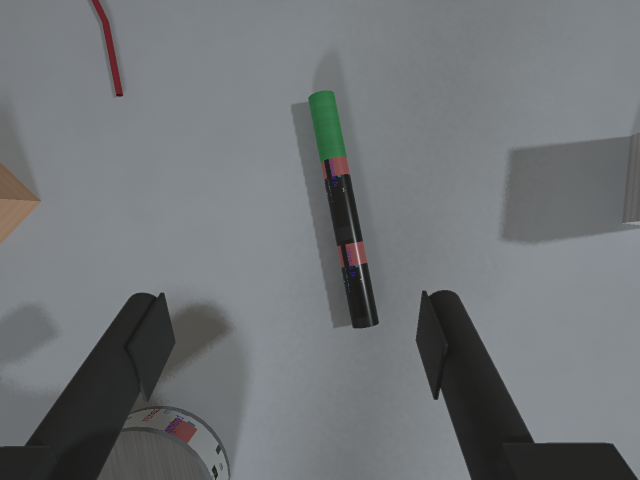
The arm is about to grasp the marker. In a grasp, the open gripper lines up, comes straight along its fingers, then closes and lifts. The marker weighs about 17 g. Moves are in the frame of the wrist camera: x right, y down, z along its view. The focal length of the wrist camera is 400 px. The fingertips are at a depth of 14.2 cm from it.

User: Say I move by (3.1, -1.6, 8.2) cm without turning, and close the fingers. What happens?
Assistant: The fingers miss it, and close on air.

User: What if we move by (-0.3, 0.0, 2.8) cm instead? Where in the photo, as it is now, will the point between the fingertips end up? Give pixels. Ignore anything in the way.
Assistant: (292, 304)

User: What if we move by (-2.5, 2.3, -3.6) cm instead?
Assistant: (191, 431)
